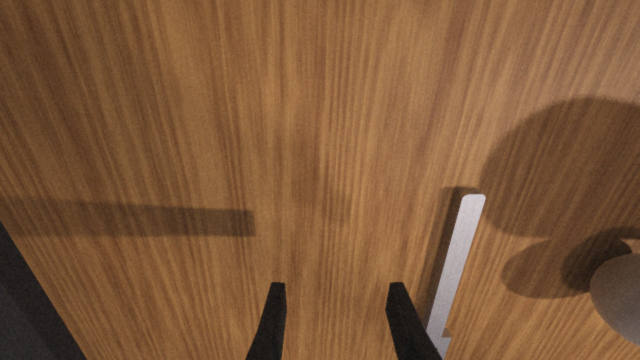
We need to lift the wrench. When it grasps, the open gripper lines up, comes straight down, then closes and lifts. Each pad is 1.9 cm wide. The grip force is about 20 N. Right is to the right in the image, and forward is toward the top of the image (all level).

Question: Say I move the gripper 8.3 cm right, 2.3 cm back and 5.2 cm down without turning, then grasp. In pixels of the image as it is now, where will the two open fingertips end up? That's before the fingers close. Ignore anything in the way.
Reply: [415, 256] and [485, 256]

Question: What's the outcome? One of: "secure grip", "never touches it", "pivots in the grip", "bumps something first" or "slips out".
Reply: secure grip

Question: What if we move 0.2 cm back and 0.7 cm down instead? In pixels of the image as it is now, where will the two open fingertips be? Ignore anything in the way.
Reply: [287, 287] and [383, 287]

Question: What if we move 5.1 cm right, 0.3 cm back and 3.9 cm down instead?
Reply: [375, 245] and [453, 245]

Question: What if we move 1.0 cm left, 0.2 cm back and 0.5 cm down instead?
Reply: [268, 290] and [364, 290]
